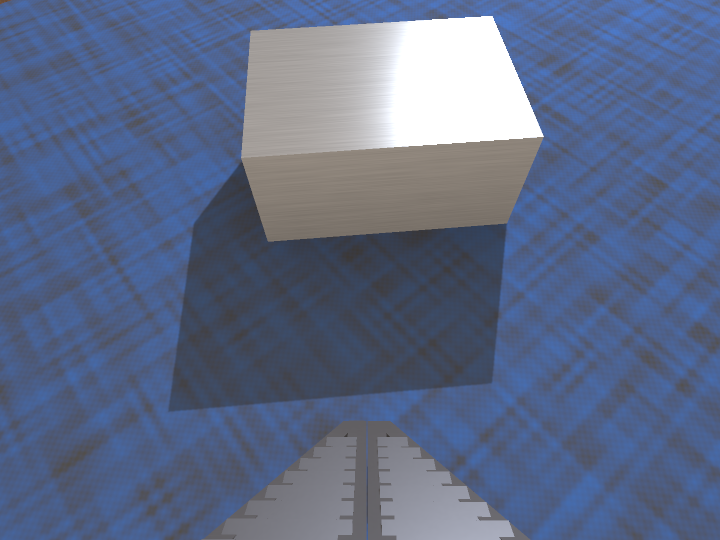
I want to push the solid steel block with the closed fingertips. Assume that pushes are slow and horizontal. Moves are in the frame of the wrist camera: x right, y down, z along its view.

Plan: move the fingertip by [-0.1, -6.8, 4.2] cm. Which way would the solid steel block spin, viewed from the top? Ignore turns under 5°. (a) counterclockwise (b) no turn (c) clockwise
c

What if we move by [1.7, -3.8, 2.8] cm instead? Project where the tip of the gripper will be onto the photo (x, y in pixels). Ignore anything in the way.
[431, 244]
